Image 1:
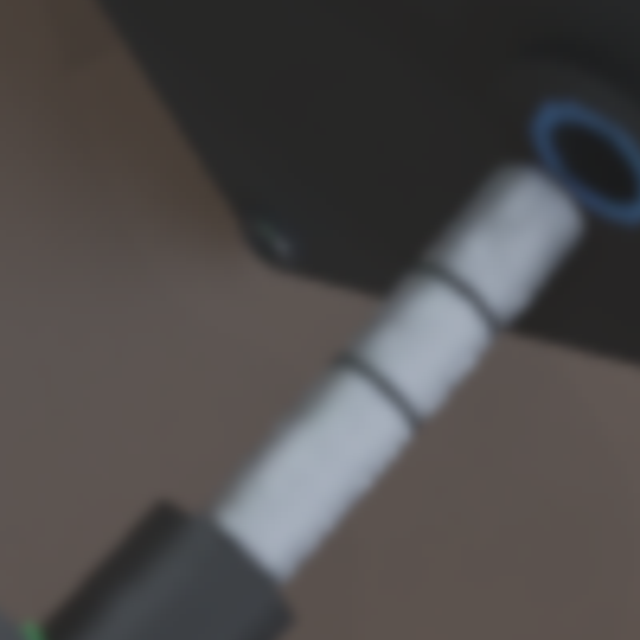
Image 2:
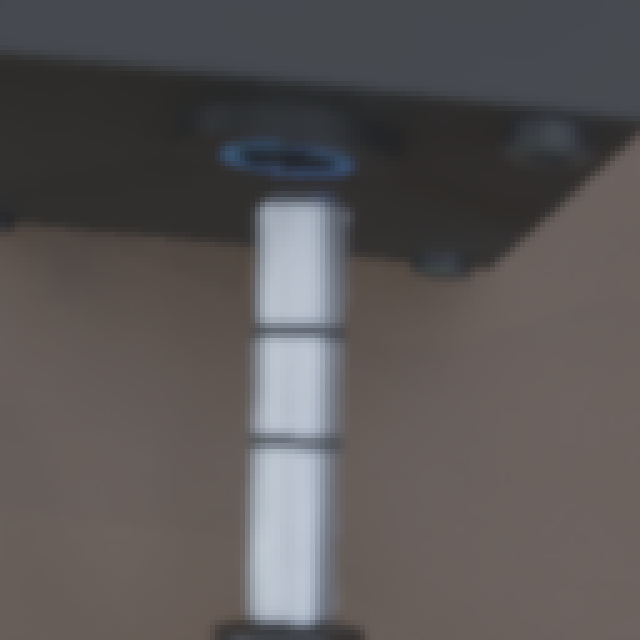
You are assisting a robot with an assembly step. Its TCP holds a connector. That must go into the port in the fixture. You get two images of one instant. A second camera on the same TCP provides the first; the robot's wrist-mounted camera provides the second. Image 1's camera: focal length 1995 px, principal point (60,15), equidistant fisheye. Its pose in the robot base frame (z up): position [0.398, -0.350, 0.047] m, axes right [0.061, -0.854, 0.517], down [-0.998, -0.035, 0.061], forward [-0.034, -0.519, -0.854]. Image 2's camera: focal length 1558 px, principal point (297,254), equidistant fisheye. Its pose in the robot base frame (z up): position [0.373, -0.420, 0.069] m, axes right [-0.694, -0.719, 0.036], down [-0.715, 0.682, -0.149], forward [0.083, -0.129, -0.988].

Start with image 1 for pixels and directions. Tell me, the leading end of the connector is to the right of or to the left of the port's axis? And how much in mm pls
left, 1.0 mm

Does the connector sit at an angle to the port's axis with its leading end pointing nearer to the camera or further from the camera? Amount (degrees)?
nearer, 4 degrees

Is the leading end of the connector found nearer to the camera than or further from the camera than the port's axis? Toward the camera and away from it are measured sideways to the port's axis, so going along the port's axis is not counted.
further

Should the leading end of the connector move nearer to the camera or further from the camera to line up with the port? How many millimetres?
nearer, 3.6 mm
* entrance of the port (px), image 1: (596,163)
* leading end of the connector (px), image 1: (548,192)
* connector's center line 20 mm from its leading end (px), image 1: (340,434)
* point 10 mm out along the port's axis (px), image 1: (496,277)
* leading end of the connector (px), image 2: (304,196)
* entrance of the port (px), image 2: (287,160)
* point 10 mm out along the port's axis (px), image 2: (273,306)
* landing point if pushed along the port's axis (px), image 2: (306,172)
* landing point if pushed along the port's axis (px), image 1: (564,174)

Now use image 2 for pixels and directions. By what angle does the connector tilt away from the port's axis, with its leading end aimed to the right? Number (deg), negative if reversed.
-4

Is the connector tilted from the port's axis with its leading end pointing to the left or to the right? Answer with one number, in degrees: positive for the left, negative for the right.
4
